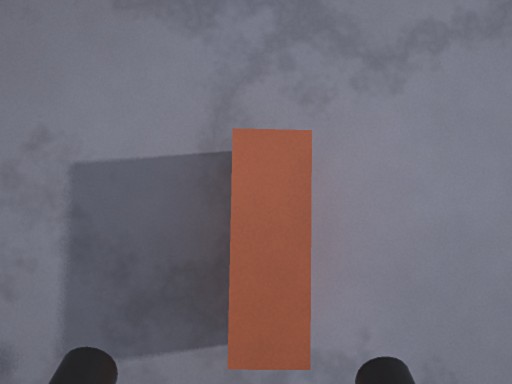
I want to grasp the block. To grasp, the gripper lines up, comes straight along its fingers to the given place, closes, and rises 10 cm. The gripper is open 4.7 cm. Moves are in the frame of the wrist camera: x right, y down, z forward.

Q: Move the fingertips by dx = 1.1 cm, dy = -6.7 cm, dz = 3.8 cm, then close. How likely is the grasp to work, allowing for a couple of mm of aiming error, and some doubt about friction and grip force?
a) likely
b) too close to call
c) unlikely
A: c

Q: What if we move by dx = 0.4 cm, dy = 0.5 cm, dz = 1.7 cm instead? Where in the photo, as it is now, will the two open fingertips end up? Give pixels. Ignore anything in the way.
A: (160, 354) and (352, 360)
